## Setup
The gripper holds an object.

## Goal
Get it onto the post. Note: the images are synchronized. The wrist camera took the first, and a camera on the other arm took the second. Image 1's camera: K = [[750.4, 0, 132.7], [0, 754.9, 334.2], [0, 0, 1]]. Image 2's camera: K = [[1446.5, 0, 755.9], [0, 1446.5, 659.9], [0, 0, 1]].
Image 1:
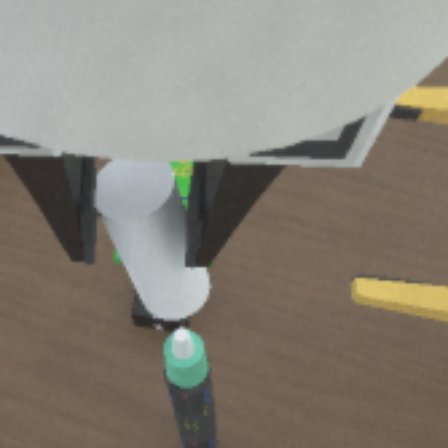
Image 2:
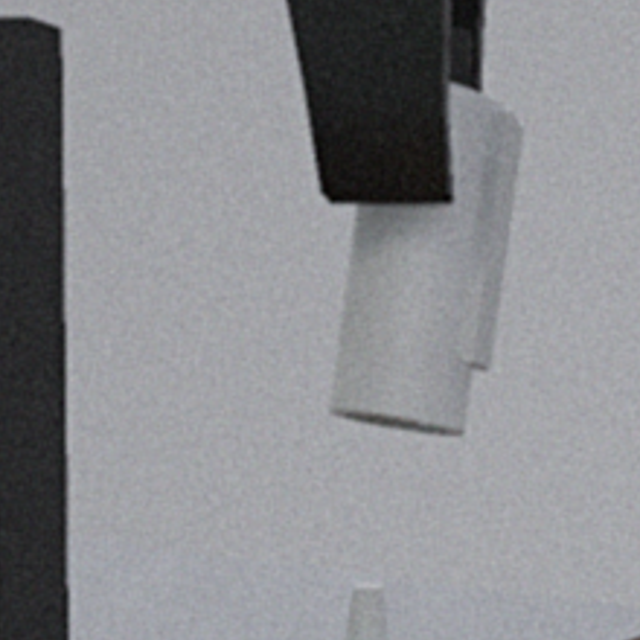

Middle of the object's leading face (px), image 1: (175, 289)
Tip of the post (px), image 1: (181, 334)
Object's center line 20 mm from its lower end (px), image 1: (158, 247)
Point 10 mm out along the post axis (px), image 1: (178, 320)
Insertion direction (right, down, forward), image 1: [0.13, 0.39, 0.91]
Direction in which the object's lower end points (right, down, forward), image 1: [0.26, 0.45, 0.85]
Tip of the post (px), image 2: (368, 586)
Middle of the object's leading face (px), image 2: (396, 424)
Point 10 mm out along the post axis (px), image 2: (370, 515)
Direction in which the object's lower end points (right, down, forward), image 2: [-0.15, 0.99, 0.04]
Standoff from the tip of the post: 22.8 mm
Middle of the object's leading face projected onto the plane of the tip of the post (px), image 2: (391, 587)
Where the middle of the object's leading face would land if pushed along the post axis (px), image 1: (181, 324)
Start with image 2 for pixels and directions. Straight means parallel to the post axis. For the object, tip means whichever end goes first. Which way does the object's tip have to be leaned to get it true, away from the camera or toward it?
Away
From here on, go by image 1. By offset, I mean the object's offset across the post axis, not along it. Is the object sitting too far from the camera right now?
Yes
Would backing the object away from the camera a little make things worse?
Yes
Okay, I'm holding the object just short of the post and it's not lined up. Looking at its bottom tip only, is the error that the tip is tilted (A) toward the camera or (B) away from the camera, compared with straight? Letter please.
A
